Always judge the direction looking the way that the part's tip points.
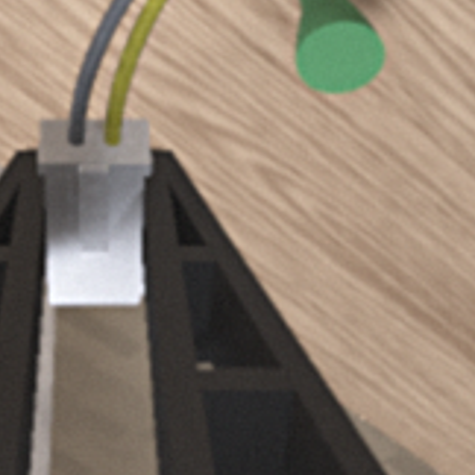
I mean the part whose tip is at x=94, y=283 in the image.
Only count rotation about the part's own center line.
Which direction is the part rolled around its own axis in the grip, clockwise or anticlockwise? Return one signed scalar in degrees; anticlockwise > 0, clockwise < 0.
-0.3
